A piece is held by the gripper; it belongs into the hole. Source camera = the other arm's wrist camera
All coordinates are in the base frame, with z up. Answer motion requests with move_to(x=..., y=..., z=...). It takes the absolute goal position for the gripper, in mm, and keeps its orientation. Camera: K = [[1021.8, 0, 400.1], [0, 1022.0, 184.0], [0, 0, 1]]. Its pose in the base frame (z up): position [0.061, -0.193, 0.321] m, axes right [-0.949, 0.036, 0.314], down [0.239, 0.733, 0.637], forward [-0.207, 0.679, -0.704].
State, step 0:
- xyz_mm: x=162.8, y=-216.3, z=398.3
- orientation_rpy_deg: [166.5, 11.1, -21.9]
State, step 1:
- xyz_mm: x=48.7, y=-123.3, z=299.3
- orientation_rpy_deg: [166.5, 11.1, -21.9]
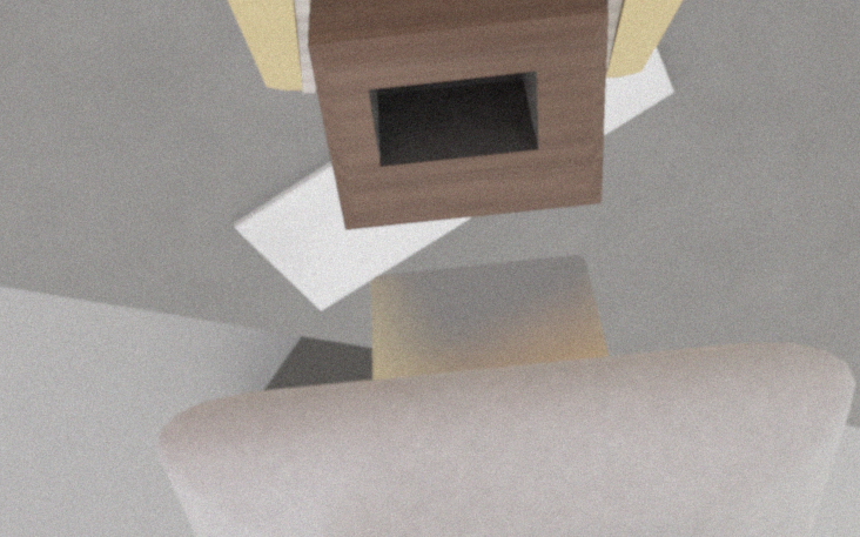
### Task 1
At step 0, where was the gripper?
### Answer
x=162.8, y=-216.3, z=398.3
